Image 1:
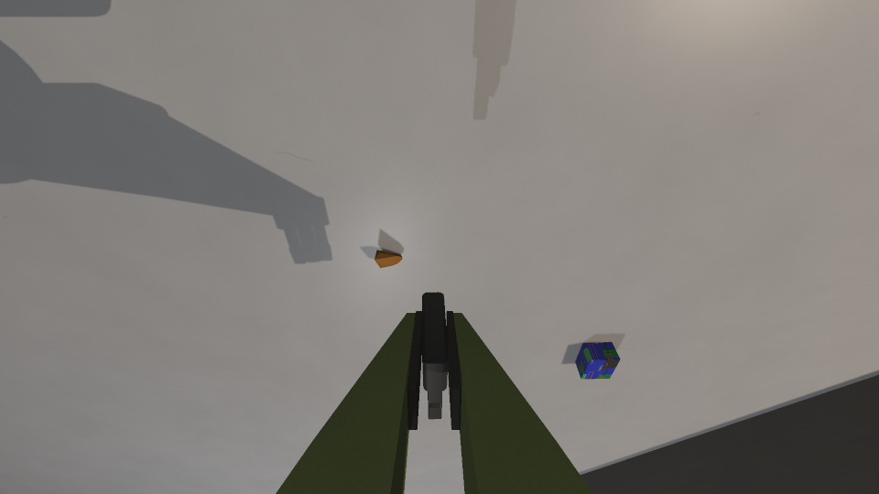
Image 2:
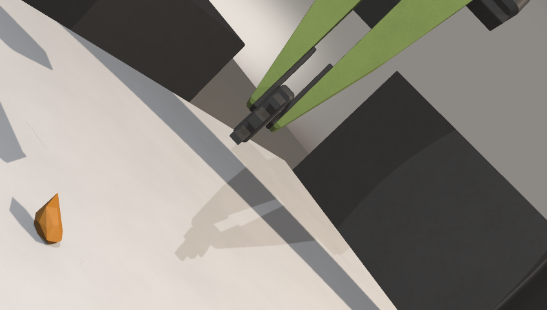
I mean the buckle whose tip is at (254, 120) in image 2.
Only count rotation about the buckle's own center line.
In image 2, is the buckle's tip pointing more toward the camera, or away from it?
Toward
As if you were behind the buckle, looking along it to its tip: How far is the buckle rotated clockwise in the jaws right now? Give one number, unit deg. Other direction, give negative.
-2
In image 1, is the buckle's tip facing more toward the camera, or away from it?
Away
